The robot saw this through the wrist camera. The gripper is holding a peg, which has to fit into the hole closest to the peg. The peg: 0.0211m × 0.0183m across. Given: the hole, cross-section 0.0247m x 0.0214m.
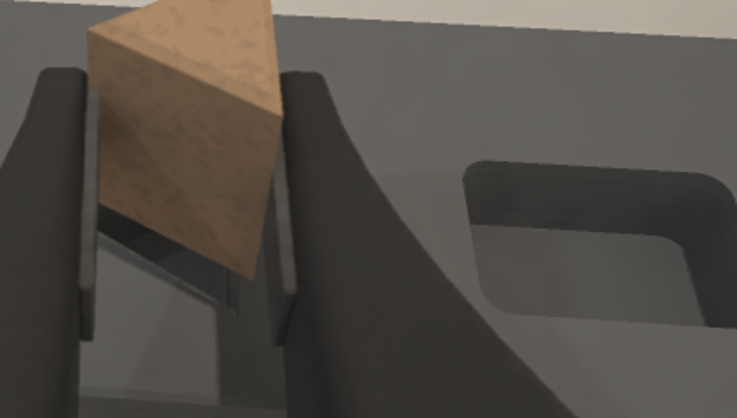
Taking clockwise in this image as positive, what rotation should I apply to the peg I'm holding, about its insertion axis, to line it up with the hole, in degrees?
+3°
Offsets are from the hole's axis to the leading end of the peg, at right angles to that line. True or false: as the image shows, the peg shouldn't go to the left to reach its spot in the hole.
False
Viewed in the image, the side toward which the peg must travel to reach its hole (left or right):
Left
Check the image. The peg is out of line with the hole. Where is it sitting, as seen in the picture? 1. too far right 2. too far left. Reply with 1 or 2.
1
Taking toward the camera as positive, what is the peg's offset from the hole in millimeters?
5.2 mm
